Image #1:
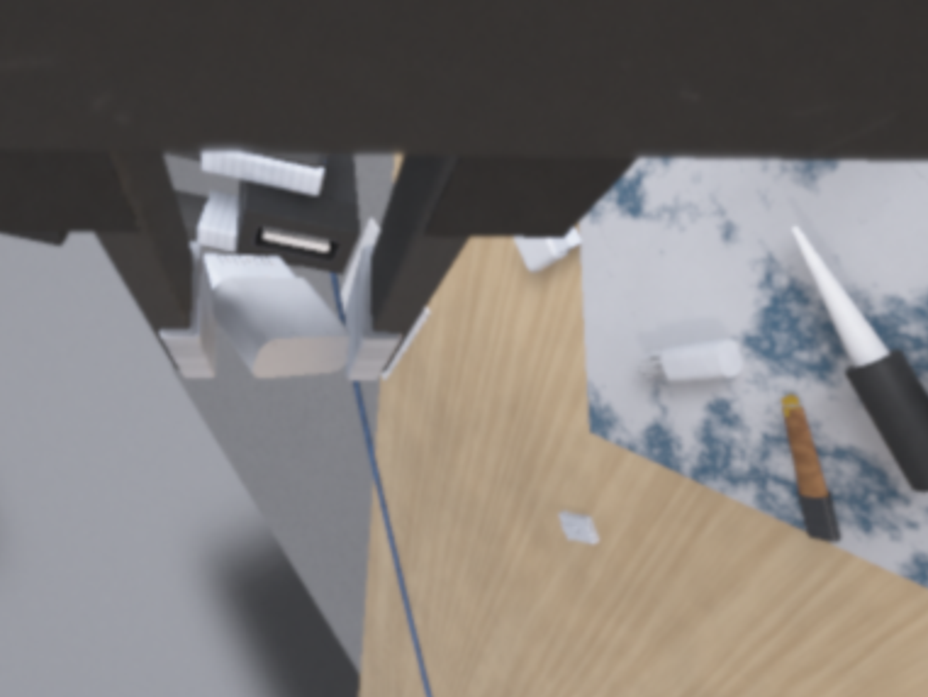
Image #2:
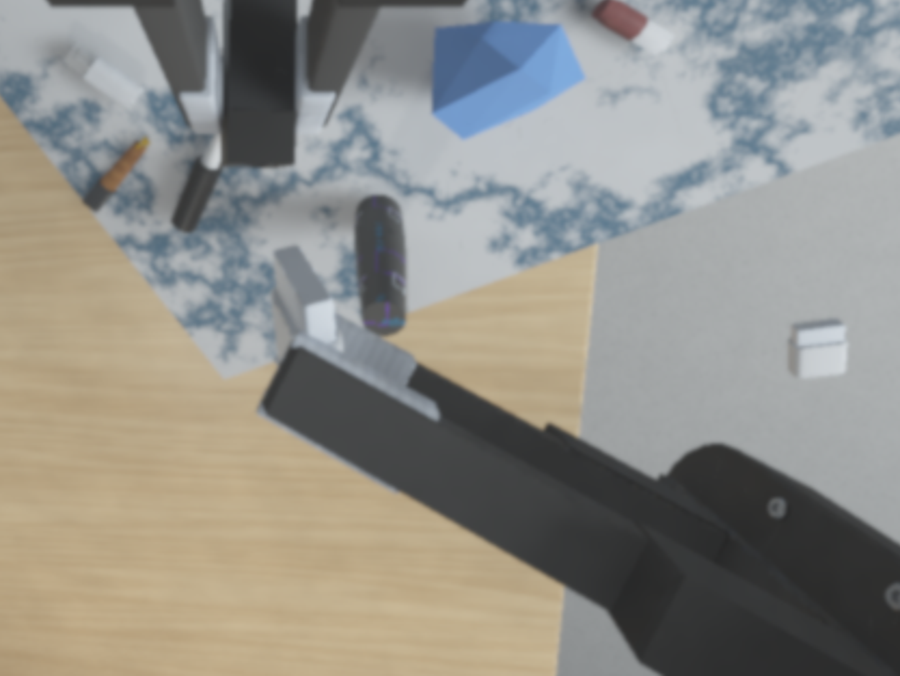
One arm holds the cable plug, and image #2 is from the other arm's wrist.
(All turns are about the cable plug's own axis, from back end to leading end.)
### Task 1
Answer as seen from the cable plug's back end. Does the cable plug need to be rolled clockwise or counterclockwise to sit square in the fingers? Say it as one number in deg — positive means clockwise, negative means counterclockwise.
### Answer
-21
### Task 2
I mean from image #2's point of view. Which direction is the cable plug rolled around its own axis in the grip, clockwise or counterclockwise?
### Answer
counterclockwise
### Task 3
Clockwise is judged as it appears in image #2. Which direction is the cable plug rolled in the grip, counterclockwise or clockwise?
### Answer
counterclockwise
